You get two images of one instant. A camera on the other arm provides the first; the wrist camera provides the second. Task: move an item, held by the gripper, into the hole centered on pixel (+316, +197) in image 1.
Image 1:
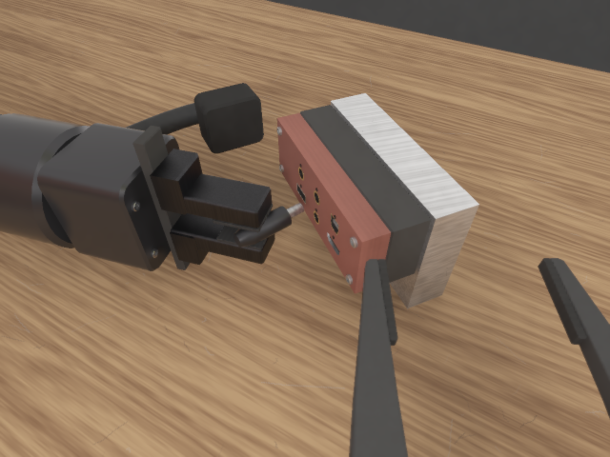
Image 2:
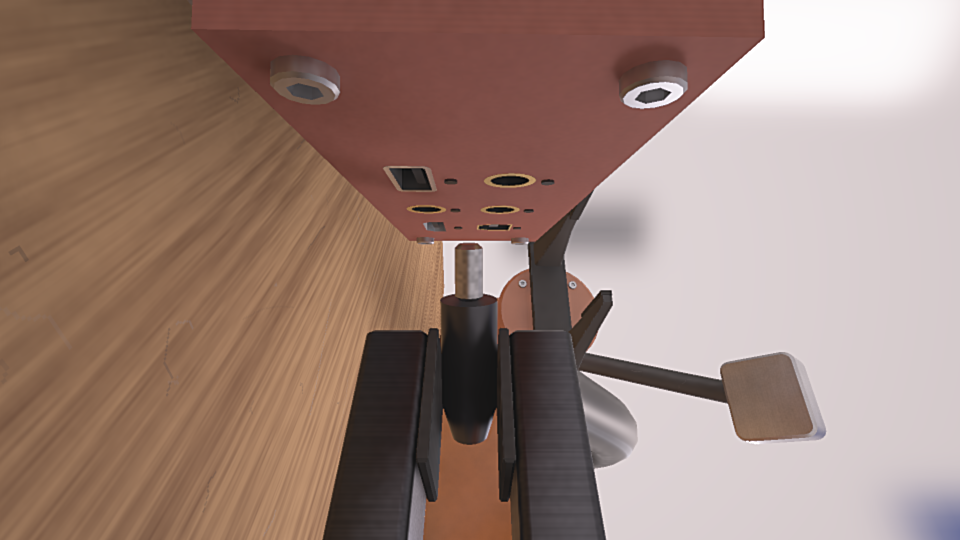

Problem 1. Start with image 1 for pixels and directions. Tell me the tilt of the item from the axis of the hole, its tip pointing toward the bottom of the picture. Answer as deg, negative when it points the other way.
-10
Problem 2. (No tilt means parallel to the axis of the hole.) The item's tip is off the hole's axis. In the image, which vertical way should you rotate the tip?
Down
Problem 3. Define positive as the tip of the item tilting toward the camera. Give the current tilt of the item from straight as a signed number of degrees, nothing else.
-11
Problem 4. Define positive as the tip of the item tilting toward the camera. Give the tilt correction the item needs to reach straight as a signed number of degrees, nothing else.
11
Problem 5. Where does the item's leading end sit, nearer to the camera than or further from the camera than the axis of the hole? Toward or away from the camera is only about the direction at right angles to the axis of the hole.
further
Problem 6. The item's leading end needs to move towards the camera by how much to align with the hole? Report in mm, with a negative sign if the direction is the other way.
6.3
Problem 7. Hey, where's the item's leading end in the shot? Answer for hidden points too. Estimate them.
[302, 207]
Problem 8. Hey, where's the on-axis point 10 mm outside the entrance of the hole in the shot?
[299, 203]
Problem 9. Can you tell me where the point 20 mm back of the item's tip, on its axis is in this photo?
[271, 223]
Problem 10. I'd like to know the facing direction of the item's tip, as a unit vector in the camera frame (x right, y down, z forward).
[0.80, -0.44, 0.42]
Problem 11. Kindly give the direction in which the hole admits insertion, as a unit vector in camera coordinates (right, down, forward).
[0.92, -0.28, 0.27]
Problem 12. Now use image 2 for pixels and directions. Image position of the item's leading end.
[468, 243]
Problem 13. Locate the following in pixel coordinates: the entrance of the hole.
[500, 209]
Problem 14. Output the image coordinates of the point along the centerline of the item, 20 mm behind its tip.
[469, 343]
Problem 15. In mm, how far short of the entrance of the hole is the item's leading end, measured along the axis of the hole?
7.2 mm
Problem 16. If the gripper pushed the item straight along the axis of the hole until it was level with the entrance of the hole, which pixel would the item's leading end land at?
[468, 206]
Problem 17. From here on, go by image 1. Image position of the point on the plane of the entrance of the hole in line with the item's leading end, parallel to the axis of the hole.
[314, 203]
